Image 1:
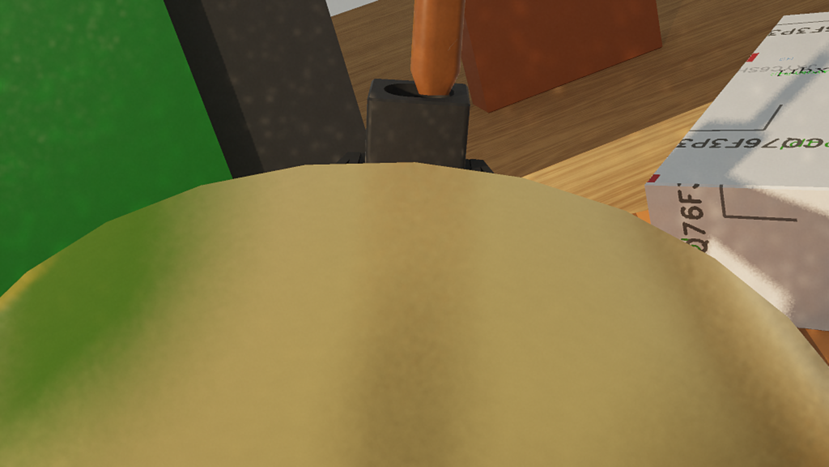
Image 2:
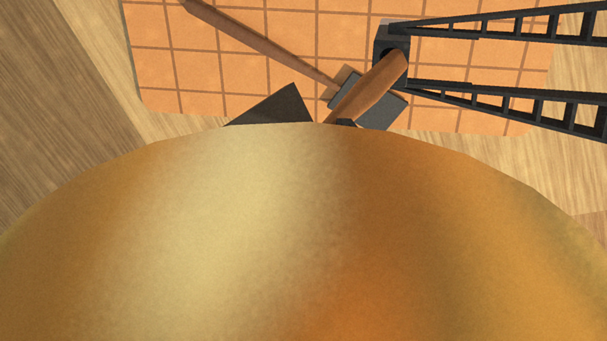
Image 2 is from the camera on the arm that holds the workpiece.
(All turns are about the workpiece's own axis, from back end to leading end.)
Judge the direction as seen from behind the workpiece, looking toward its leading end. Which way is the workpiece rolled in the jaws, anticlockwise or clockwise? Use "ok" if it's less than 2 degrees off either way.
Anticlockwise
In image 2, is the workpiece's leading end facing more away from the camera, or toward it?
Away
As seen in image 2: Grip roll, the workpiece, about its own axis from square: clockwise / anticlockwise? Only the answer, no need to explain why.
Anticlockwise
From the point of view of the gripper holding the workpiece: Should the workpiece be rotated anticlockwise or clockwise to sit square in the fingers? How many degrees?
30 degrees clockwise
